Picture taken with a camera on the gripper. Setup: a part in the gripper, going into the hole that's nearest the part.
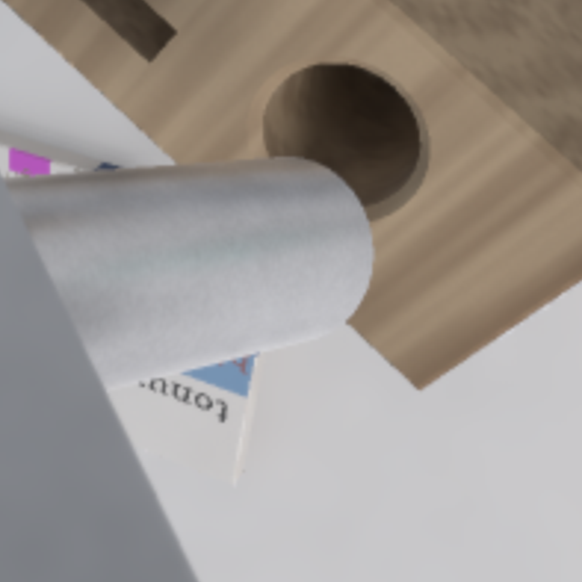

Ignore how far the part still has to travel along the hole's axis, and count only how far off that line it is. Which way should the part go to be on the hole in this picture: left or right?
left
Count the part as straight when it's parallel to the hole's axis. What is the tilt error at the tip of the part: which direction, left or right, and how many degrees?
Right, 16.3°
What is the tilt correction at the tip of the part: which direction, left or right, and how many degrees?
Left, 16.3°
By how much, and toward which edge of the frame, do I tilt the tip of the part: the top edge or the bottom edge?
17.0° toward the top edge
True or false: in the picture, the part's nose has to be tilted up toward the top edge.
True
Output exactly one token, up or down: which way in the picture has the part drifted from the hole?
up
